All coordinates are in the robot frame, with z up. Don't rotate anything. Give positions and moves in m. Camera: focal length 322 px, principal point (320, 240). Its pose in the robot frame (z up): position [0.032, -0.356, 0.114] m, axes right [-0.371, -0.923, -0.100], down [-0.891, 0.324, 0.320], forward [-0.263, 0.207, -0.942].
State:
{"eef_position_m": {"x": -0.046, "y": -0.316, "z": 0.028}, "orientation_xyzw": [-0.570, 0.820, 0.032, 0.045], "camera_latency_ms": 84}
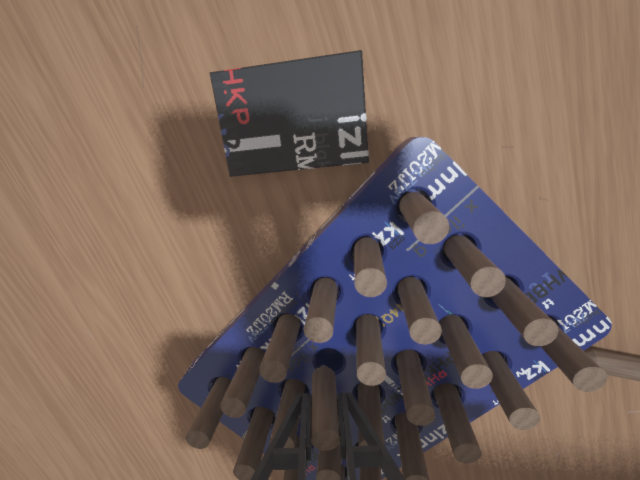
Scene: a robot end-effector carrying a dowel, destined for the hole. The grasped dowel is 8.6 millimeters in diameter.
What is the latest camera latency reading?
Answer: 84 ms

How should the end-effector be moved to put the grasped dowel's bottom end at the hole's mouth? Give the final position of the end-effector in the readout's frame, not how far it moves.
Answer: {"x": -0.045, "y": -0.319, "z": 0.028}

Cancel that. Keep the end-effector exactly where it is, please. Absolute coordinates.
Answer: {"x": -0.046, "y": -0.316, "z": 0.028}
